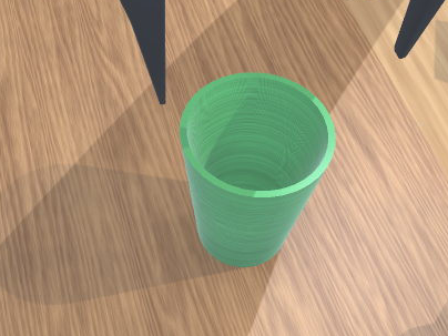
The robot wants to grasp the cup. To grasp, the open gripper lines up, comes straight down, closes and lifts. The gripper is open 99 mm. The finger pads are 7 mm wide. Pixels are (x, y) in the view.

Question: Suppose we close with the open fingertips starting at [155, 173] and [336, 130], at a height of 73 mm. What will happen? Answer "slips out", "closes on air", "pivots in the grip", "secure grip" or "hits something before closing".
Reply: secure grip
